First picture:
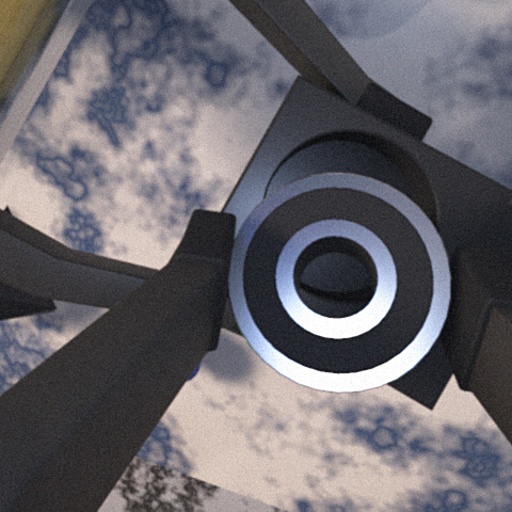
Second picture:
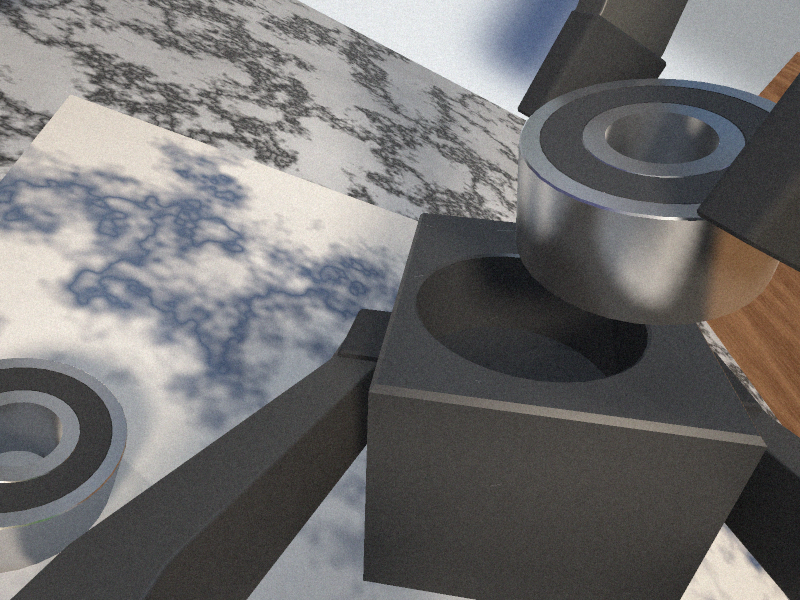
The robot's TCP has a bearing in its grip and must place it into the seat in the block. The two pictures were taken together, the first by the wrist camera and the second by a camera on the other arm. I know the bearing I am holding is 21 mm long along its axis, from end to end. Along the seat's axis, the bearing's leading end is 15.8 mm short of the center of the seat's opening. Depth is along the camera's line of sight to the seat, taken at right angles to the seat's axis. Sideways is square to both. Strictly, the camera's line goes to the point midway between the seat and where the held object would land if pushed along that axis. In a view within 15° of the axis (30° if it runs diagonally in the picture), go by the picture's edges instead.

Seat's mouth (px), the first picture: (349, 216)
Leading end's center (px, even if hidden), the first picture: (335, 288)
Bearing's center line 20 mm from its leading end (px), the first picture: (334, 277)
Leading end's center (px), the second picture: (637, 237)
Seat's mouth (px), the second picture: (529, 306)
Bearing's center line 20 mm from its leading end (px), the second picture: (659, 141)
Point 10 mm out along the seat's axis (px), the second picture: (538, 262)
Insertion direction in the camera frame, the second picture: [-0.05, 0.85, 0.52]
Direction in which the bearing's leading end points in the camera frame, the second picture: [0.12, 0.71, 0.69]
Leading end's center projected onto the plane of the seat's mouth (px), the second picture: (615, 308)
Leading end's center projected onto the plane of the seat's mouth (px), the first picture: (327, 280)
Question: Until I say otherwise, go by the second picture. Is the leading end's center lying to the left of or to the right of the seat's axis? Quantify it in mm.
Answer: Right, 16.4 mm
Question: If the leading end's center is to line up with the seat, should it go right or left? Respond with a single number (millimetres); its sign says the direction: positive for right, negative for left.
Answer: -16.4
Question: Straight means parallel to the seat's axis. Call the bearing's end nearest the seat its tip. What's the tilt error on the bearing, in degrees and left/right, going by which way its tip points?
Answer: 4° right
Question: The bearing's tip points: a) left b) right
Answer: b
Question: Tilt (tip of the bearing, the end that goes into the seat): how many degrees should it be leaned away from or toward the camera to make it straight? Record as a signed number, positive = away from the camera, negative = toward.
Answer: -15°
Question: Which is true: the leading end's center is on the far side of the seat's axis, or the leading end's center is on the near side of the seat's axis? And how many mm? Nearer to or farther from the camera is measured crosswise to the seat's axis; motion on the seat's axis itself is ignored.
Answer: Far side, 7.6 mm
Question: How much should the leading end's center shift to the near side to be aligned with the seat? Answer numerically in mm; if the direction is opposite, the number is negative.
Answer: 7.6
